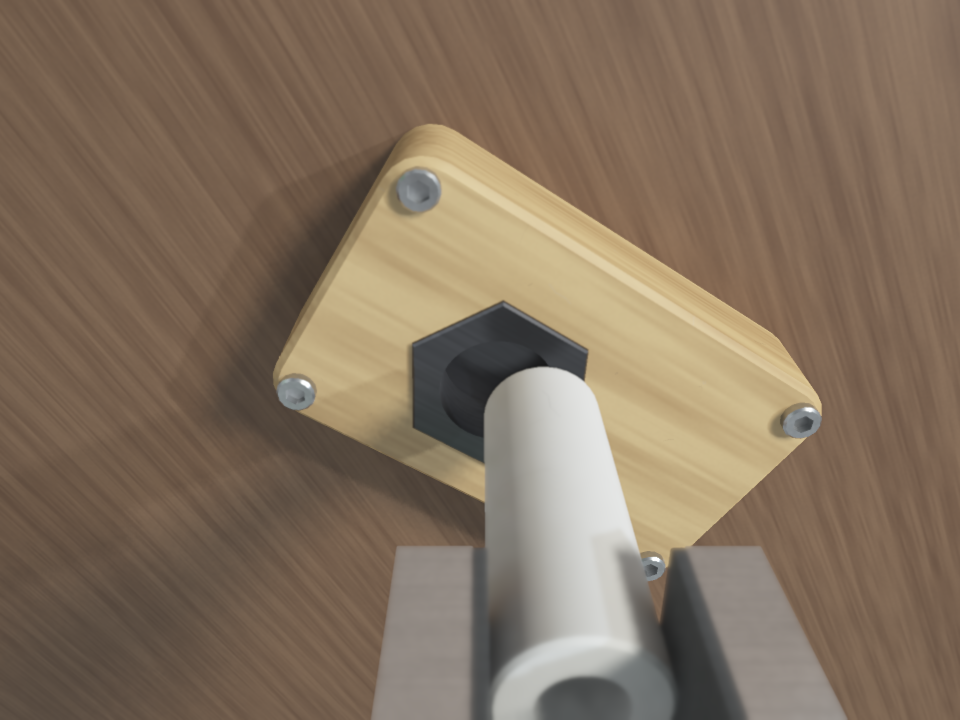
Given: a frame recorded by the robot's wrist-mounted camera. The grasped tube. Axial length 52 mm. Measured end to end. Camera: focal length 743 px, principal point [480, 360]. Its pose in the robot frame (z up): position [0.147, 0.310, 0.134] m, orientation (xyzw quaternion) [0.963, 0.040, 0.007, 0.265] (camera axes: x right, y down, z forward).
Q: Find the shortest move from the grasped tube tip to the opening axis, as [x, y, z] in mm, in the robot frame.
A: [-6.0, -6.3, 0.0]
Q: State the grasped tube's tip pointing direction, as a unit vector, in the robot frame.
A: [0.00, -0.07, -1.00]
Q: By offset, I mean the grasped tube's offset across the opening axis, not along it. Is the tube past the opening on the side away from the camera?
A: No
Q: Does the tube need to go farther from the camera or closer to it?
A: Farther from the camera, by 5 mm.
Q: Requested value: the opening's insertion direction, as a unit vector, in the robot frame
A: [0.00, 0.00, -1.00]
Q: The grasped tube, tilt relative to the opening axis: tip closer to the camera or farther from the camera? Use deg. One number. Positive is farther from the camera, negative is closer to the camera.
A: 3.9
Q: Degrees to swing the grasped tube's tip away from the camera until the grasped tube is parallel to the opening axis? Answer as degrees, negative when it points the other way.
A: -3.9
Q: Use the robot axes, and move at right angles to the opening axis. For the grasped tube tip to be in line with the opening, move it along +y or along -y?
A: -y
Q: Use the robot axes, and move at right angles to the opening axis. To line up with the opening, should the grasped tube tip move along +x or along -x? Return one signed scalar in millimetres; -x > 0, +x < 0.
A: 6
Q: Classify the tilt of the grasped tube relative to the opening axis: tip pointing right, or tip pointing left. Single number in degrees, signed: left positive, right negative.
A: 0.7
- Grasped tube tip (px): [541, 418]
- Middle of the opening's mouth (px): [497, 392]
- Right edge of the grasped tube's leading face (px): [598, 414]
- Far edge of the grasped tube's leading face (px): [543, 465]
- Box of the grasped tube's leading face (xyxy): [484, 367, 598, 465]
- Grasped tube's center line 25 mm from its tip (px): [556, 521]
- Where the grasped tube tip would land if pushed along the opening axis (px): [535, 364]
